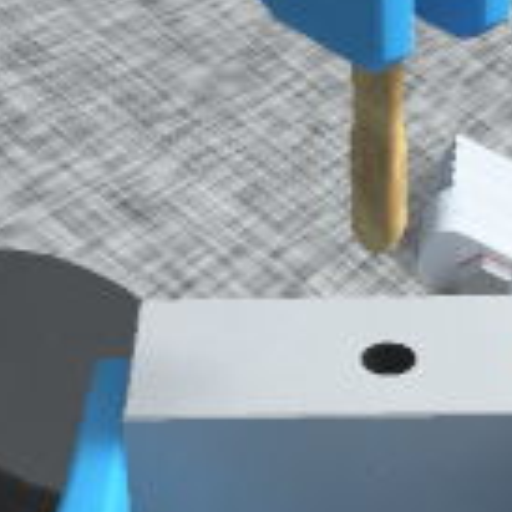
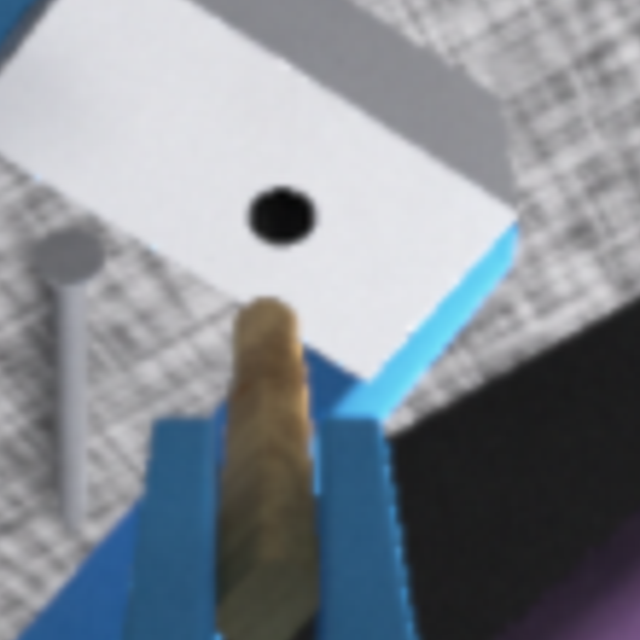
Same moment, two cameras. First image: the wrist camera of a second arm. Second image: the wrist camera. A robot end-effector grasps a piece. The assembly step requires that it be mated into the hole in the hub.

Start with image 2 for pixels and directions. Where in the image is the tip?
[266, 312]
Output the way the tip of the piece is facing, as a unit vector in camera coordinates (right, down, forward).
[0.01, -0.46, 0.89]
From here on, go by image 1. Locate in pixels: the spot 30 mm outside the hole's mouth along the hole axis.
[388, 32]
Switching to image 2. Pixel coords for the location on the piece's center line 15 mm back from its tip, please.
[267, 454]
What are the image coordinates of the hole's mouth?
[282, 216]
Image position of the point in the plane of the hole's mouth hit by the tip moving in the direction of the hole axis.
[266, 216]
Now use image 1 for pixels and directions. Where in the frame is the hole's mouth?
[388, 358]
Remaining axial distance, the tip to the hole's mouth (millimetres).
11.5 mm
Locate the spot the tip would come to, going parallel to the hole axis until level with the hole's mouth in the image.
[378, 363]
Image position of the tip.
[377, 245]
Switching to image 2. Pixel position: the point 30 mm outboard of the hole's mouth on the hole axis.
[285, 491]
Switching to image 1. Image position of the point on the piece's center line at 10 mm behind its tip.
[377, 135]
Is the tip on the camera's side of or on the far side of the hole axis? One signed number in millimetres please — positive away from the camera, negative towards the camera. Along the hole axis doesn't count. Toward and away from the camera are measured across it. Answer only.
-0.6
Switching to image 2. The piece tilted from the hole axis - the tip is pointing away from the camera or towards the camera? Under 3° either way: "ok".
ok
